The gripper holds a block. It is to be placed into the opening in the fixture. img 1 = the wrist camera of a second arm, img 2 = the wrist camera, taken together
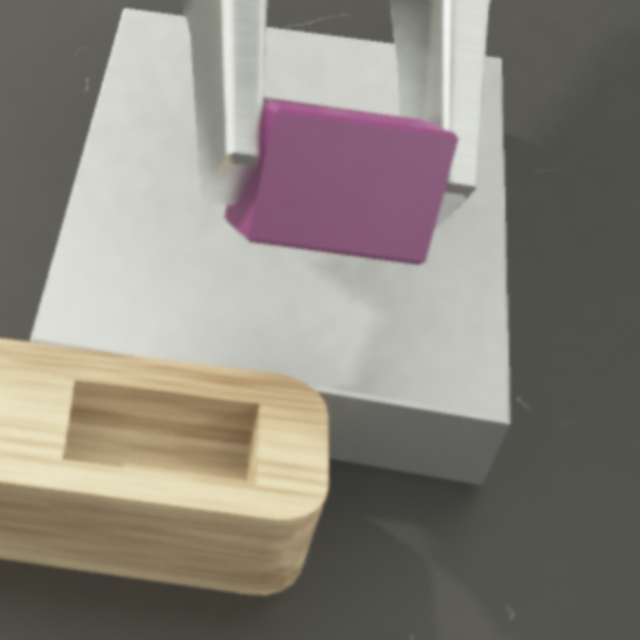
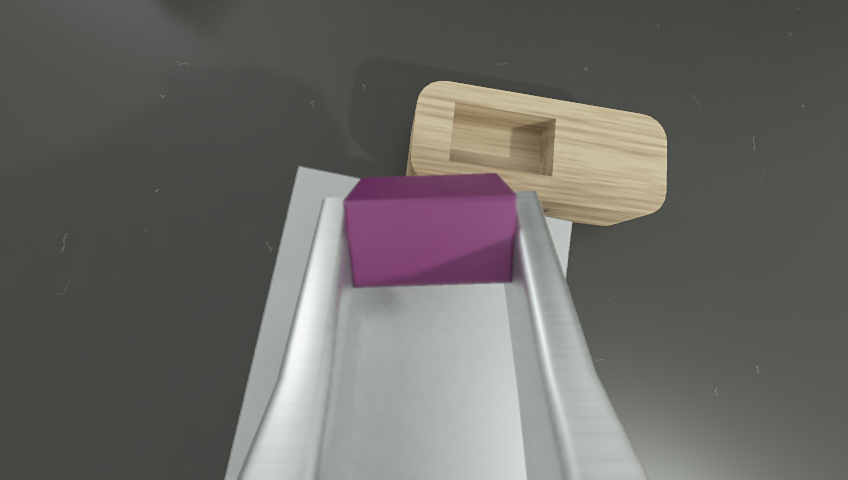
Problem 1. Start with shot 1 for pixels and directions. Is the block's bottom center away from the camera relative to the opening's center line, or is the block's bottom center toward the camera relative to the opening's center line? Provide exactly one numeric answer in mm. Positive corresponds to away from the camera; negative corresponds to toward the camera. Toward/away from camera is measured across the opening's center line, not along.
35
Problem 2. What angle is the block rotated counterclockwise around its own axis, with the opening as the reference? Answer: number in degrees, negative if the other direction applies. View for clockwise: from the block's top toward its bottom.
10
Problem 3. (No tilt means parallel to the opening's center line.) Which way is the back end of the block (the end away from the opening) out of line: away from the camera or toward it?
Away from the camera
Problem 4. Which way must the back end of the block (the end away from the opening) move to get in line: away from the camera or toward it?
Toward it
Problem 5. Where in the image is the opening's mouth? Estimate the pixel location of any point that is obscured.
[162, 431]
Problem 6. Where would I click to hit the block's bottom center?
[320, 243]
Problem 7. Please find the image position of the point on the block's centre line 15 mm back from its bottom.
[340, 161]
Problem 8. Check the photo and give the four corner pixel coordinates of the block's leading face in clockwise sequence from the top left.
[227, 223], [387, 244], [418, 265], [249, 242]
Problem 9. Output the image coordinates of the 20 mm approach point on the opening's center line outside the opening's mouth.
[177, 352]
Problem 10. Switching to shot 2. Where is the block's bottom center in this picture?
[429, 210]
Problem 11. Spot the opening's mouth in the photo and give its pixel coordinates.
[503, 139]
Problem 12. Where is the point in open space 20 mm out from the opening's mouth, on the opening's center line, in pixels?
[527, 110]
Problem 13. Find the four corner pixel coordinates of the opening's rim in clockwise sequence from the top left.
[455, 102], [556, 118], [552, 176], [448, 161]
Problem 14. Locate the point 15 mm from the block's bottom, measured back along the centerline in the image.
[430, 230]
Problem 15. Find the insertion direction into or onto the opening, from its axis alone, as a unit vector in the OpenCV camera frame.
[-0.12, 0.13, 0.98]
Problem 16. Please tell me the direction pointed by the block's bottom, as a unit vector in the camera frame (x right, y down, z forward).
[0.00, -0.36, 0.93]
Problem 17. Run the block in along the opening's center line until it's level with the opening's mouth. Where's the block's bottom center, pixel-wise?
[420, 225]
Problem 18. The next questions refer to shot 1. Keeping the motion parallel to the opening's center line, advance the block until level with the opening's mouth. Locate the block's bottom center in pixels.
[297, 327]
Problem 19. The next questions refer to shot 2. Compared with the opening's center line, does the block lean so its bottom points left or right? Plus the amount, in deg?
6° right
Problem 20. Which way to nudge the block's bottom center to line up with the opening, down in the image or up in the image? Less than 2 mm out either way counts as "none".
Up
